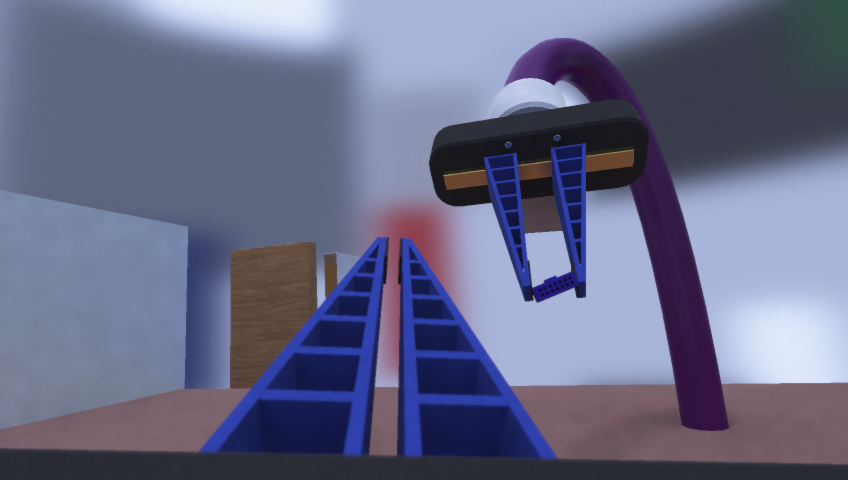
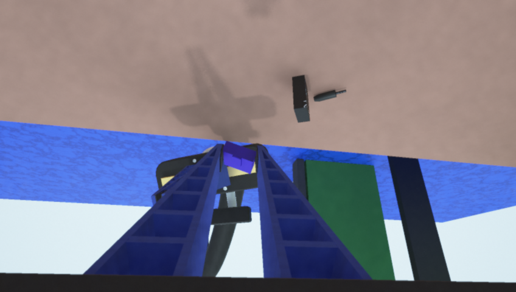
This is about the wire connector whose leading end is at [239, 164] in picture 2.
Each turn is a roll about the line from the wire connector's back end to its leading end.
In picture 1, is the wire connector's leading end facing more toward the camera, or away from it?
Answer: Toward
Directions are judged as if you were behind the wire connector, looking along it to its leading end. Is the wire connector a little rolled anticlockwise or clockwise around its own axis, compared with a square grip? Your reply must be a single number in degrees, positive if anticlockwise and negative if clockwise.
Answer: -18.8
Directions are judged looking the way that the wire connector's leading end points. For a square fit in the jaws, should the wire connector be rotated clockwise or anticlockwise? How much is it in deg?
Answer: 18.8° anticlockwise
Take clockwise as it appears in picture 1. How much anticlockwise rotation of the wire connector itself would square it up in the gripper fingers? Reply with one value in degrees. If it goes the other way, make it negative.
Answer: -18.8
